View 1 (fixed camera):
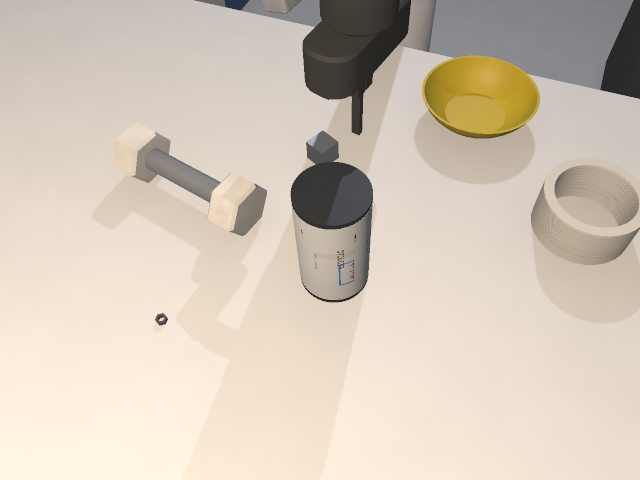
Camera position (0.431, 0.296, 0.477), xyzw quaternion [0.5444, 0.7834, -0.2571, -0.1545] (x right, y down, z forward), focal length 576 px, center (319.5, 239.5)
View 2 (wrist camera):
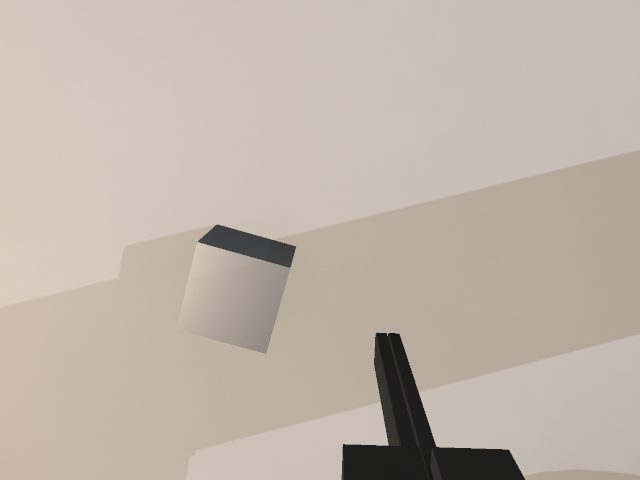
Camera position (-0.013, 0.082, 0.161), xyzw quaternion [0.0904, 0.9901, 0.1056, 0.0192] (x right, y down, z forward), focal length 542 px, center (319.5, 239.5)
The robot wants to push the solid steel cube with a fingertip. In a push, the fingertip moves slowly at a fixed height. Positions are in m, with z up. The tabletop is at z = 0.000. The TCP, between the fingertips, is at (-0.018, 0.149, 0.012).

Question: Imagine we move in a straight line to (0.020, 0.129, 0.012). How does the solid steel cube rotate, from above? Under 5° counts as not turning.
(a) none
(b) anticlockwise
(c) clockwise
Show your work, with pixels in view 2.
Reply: The push goes from (386, 348) to (247, 305).
In view 2, it goes mostly left.
The center of mass is at (240, 285).
The push's line passes below the center of mass.
Pushing left, below the center of mass, turns it clockwise.
Answer: c
